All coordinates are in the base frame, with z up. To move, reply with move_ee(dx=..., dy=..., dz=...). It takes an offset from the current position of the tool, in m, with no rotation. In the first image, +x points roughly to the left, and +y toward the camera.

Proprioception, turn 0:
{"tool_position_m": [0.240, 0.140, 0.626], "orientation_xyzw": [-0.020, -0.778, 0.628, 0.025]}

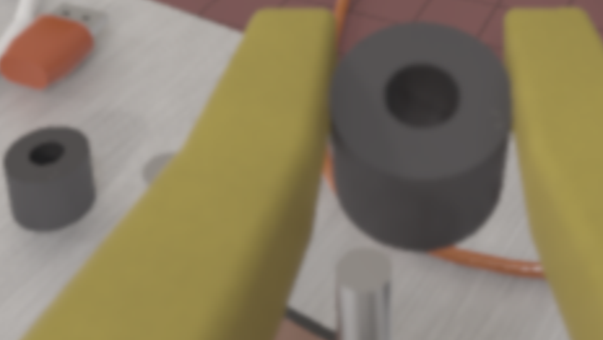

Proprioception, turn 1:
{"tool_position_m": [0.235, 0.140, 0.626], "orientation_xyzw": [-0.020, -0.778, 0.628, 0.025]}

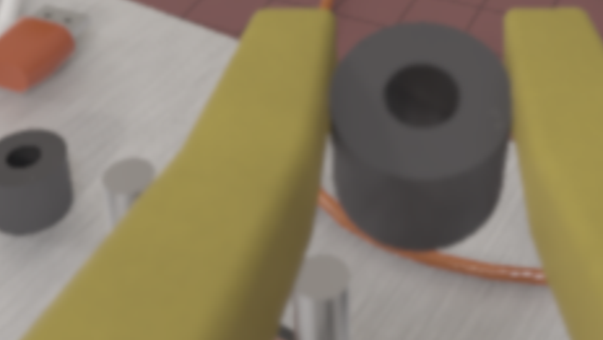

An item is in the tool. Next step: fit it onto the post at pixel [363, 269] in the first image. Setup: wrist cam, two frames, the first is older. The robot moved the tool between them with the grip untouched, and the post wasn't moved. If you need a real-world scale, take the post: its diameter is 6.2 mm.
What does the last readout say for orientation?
[-0.020, -0.778, 0.628, 0.025]
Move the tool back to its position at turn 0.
move_ee(dx=0.005, dy=0.000, dz=0.000)
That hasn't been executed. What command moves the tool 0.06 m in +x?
move_ee(dx=0.060, dy=0.000, dz=0.000)
